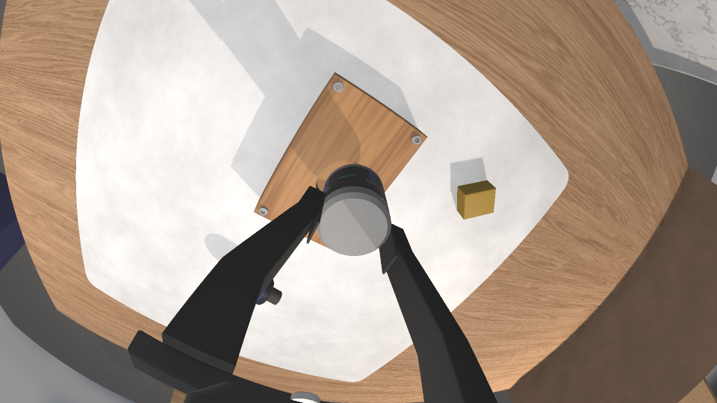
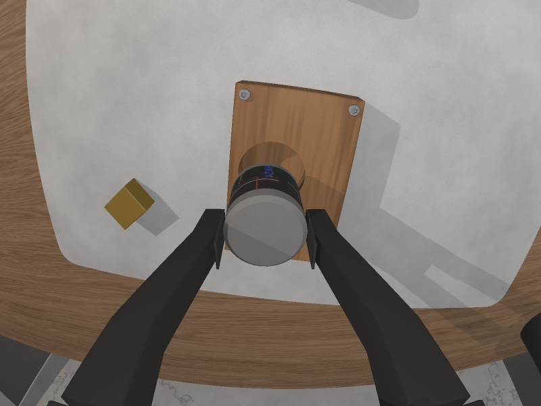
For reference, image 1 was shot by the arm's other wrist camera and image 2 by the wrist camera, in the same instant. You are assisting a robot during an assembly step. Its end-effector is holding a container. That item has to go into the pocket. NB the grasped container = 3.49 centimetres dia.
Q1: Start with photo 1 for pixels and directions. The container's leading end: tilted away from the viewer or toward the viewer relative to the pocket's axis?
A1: away

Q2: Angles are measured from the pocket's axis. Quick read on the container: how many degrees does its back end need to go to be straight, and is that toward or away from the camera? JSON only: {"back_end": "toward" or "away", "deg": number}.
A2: {"back_end": "away", "deg": 3}

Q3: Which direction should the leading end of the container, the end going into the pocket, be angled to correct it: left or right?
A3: left

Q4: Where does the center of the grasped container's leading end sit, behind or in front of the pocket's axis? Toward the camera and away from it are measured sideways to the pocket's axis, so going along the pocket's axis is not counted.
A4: in front

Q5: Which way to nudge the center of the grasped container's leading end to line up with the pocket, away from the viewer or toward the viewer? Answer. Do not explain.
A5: away

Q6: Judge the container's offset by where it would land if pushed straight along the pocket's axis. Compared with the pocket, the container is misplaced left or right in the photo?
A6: Right

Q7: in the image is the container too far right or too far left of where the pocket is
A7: too far right
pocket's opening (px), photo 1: [344, 188]
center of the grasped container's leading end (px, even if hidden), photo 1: [353, 190]
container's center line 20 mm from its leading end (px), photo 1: [353, 206]
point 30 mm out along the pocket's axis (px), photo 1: [347, 213]
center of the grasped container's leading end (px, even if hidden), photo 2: [265, 192]
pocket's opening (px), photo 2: [271, 174]
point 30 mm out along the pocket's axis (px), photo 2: [266, 197]
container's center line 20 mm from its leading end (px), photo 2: [265, 211]
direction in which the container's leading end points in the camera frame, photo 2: [-0.02, -0.45, 0.89]
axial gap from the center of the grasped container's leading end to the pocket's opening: 12 mm
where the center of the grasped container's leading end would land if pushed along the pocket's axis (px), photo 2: [267, 183]
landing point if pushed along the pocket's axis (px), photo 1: [352, 181]
